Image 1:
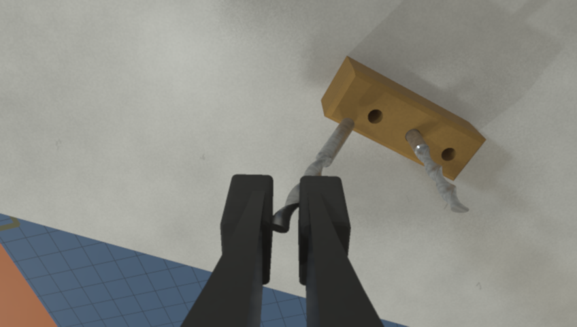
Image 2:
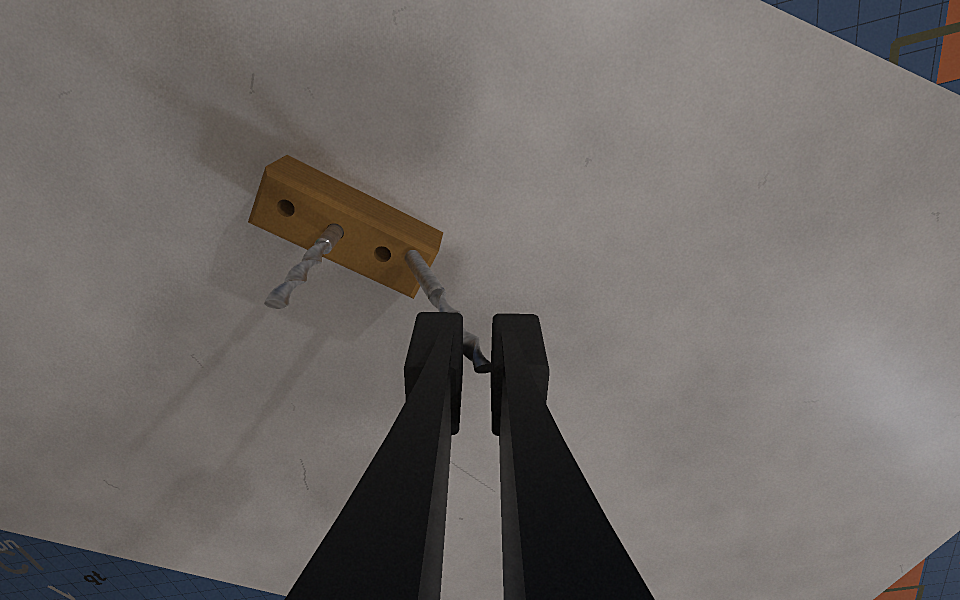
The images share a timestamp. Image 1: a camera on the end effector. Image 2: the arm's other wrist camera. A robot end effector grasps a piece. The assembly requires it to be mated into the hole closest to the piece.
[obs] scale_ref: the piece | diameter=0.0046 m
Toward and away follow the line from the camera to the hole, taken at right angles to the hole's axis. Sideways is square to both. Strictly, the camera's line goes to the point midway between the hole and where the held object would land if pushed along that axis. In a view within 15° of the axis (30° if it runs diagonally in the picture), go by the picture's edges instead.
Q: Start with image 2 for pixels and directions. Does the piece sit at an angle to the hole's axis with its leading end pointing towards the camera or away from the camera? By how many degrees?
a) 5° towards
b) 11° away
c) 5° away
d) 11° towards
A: b

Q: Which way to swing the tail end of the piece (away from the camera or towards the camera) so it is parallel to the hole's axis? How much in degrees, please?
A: 11° away

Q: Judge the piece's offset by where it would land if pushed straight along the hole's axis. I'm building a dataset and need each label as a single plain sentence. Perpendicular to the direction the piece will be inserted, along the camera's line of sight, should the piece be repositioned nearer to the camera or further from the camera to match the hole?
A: It should be repositioned further from the camera.

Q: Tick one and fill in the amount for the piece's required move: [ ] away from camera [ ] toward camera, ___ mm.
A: Away from camera, 4.9 mm

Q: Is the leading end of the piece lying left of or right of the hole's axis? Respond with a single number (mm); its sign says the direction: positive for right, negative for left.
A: +7.9

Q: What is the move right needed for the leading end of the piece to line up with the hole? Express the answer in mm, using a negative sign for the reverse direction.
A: -7.9

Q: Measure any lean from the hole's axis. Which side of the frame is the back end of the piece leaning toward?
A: Right

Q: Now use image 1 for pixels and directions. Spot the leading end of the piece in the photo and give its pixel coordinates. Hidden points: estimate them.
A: [348, 124]

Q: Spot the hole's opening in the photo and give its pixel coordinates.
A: [375, 116]

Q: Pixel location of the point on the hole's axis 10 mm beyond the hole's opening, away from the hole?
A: [381, 128]

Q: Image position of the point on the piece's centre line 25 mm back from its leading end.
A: [324, 158]

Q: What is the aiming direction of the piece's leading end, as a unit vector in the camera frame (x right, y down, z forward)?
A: [0.36, -0.44, 0.82]

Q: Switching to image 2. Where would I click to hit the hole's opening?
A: [382, 254]

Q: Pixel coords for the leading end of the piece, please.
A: [411, 256]

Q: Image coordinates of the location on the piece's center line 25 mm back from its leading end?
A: [436, 293]

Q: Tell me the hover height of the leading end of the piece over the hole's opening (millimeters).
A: 4.0

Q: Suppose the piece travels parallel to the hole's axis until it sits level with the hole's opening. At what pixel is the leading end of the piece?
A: [413, 251]

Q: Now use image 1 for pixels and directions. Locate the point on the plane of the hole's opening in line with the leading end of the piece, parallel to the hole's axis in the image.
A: [346, 119]
